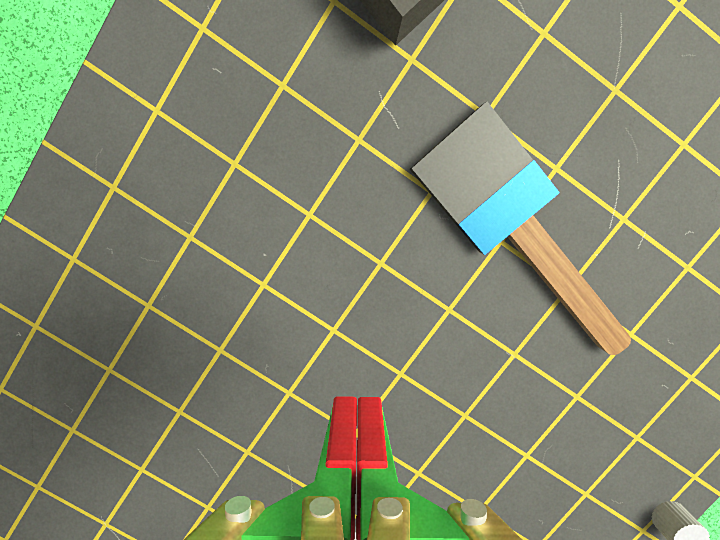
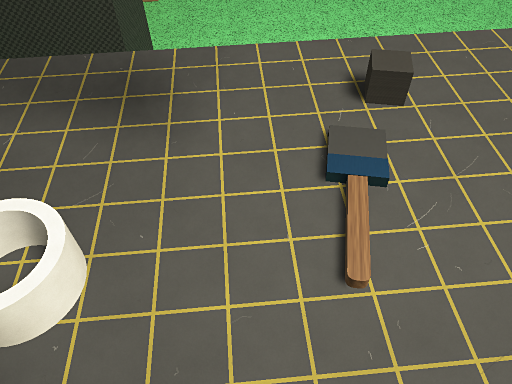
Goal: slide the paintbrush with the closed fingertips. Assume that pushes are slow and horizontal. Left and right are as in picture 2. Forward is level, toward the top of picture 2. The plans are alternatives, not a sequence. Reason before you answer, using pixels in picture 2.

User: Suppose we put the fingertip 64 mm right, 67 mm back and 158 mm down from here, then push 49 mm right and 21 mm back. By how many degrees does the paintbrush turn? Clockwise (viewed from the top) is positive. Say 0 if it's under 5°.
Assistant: Center of mass: (356, 177)
Path: (321, 194) to (379, 212)
Looking along the push, its line passes 33 mm right of the center of mass.
Pushing on the right turns it counterclockwise.
Answer: -26

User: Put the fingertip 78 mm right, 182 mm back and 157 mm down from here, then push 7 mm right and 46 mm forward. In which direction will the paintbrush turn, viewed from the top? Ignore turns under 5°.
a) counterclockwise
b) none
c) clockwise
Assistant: Center of mass: (356, 177)
Path: (357, 312) to (357, 259)
The line of the push goes through the center of mass.
That leaves almost no lever to turn it.
Answer: b

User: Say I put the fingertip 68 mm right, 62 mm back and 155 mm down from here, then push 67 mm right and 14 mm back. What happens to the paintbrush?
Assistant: Center of mass: (356, 177)
Path: (325, 189) to (401, 200)
Looking along the push, its line passes 22 mm right of the center of mass.
Pushing on the right turns it counterclockwise.
Answer: It slides, and turns counterclockwise by about 40° (seen from above).

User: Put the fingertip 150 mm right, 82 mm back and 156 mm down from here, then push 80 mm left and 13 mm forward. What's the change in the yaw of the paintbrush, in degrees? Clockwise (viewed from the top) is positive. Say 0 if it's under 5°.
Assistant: Center of mass: (356, 177)
Path: (419, 205) to (328, 195)
Looking along the push, its line passes 27 mm left of the center of mass.
Pushing on the left turns it clockwise.
Answer: 31
